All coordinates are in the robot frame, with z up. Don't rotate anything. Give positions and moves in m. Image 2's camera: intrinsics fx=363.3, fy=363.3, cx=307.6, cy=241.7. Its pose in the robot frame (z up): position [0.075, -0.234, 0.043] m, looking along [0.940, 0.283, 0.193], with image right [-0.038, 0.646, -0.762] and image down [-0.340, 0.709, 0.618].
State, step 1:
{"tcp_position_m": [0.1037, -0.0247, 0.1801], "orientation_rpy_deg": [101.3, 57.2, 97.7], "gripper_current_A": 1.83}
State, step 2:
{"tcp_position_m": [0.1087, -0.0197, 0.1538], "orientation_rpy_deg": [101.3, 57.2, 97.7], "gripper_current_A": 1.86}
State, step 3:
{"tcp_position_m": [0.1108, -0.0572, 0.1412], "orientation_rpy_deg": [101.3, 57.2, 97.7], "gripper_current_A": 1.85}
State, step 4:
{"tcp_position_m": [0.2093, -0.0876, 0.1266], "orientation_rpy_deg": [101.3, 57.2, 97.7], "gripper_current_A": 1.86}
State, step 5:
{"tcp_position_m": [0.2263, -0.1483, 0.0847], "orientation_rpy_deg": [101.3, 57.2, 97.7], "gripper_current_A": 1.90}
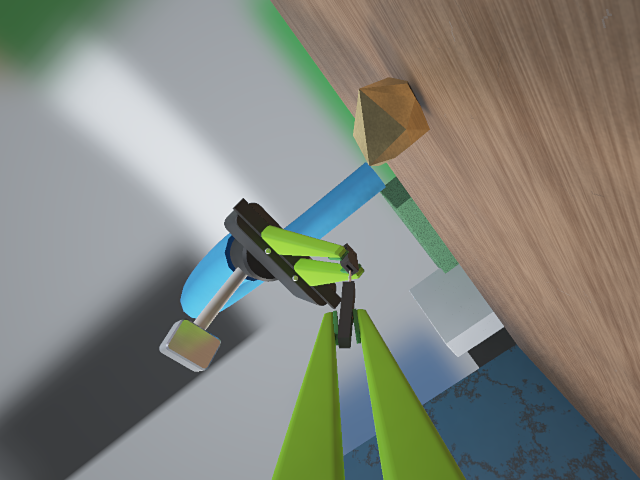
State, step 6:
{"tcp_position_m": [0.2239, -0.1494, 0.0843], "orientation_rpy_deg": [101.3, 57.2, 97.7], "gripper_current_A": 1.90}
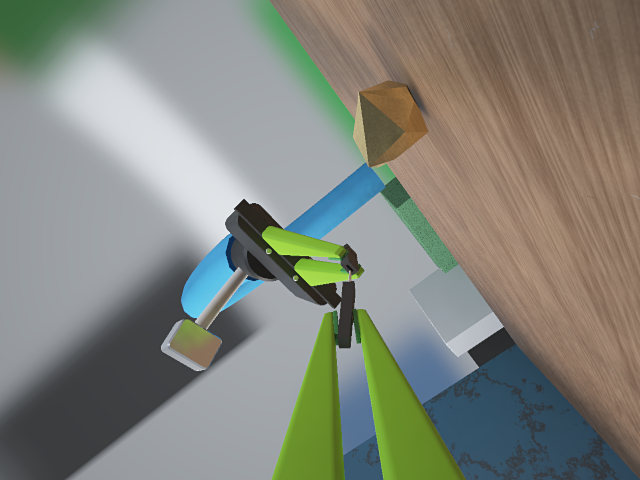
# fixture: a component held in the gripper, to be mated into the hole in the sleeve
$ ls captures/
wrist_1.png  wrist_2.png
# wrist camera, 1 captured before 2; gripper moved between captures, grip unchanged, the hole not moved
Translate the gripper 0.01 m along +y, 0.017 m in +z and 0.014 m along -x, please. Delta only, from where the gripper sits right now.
[-0.0140, 0.0100, 0.0170]

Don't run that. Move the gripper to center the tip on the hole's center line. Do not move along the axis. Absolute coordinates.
[0.2239, -0.1495, 0.0843]

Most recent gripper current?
1.90 A
